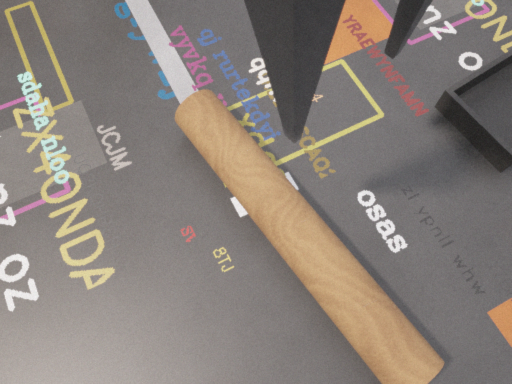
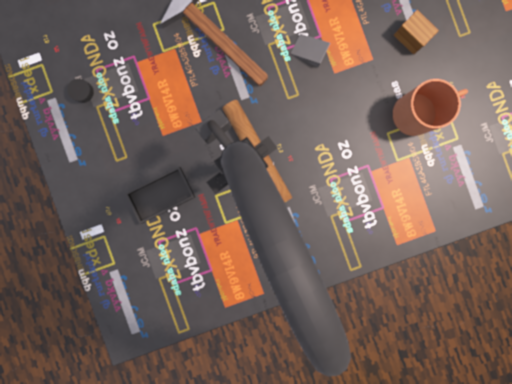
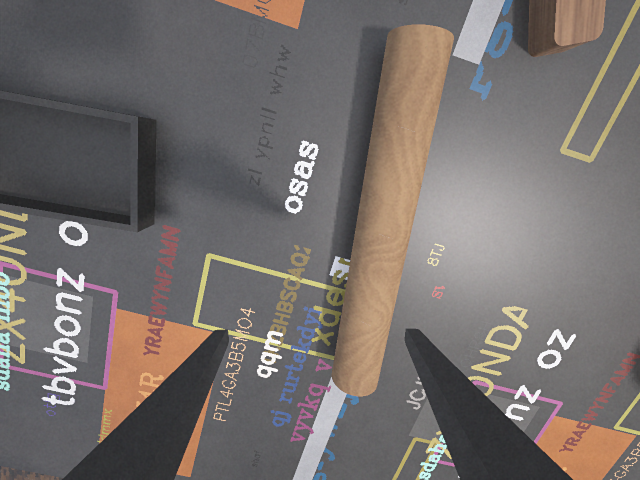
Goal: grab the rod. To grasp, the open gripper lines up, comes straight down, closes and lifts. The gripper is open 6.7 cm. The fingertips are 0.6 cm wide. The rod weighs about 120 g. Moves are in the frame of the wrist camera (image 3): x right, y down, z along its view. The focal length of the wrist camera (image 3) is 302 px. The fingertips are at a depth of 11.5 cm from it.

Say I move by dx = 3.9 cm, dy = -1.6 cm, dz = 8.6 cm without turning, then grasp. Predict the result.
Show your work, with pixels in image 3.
Open fingertips: (326, 269) and (426, 269)
Their height above the table: 1.4 cm
Way in: clear.
The fingers overlap it by 2.0 cm from their tips.
Width at the pads: 3.4 cm
Once gripped, the pads press on it about 5° from head-on.
Weight: about 120 g
Center of mass: (381, 236), 2.4 cm horizontally from the middle of where it's gripped
The pads can hold that.
Answer: It's held firmly, and lifts cleanly.
